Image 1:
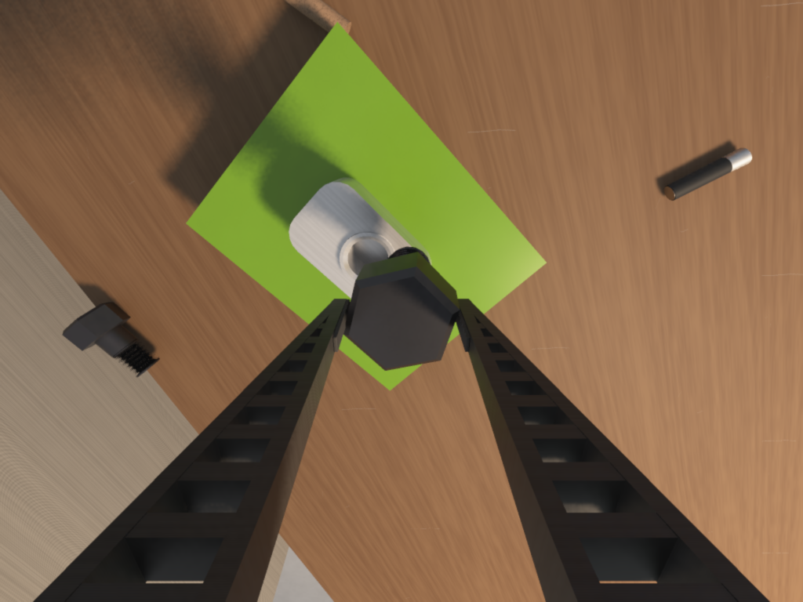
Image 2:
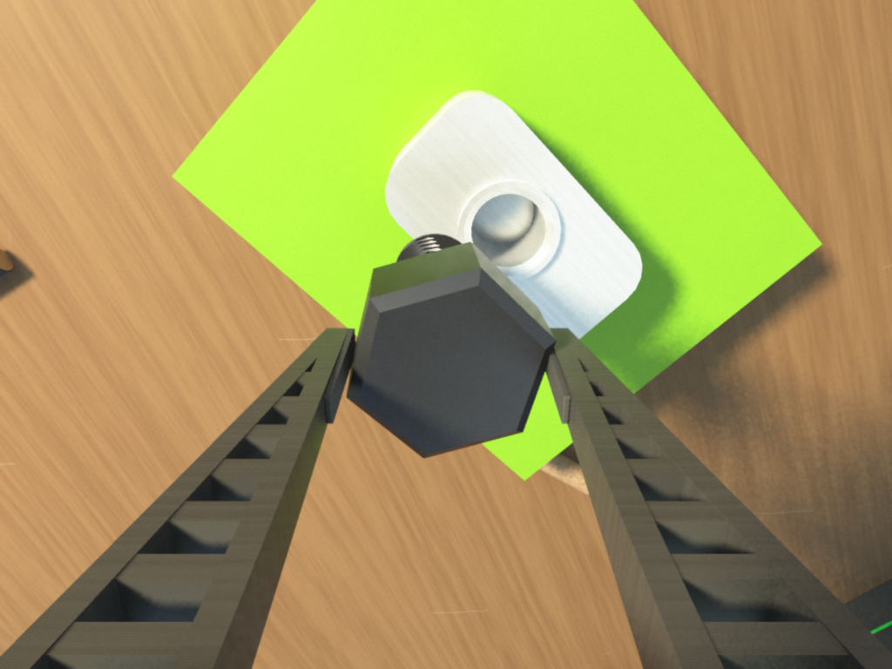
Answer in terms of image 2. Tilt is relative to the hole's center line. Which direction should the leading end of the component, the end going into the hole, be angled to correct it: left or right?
right

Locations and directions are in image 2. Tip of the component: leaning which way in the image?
Left

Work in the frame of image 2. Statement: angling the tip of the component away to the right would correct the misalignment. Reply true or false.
true

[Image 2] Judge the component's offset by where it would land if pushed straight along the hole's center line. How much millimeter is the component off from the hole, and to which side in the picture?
20.5 mm to the left

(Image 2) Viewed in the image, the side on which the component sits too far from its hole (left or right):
Left
